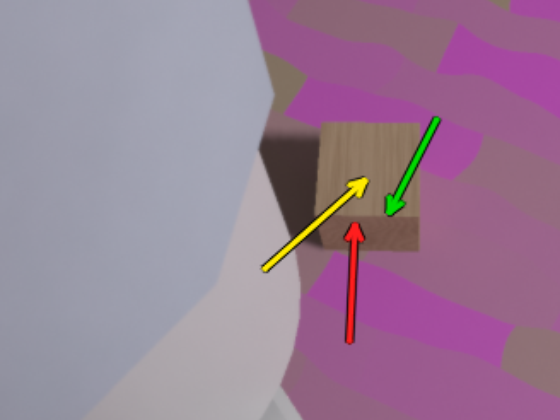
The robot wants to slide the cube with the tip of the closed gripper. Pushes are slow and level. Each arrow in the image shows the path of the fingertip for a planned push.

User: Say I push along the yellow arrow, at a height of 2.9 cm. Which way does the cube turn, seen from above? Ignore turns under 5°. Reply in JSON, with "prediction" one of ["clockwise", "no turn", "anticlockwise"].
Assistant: {"prediction": "no turn"}
